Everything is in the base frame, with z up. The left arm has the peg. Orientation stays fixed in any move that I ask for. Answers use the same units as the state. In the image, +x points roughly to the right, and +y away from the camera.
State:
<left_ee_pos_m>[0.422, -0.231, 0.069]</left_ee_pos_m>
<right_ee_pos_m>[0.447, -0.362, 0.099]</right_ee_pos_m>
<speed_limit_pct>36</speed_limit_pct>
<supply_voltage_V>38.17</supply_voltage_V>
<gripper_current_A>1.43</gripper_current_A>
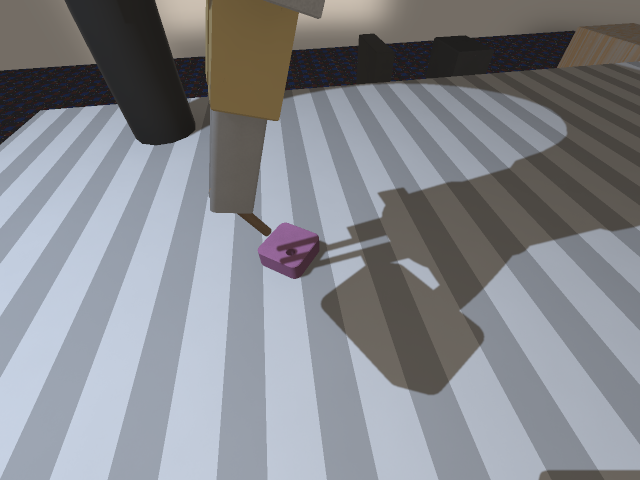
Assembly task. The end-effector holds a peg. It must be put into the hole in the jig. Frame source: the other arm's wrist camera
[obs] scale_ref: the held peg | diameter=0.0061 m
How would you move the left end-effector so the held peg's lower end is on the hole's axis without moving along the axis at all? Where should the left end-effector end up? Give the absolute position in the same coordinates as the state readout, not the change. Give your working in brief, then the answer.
Now at [0.422, -0.231, 0.069]
Move by [0.012, 0.004, 0.000]
x: 0.422 + 0.012 = 0.434
y: -0.231 + 0.004 = -0.227
z: 0.069 + 0.000 = 0.069
So: [0.434, -0.227, 0.069]
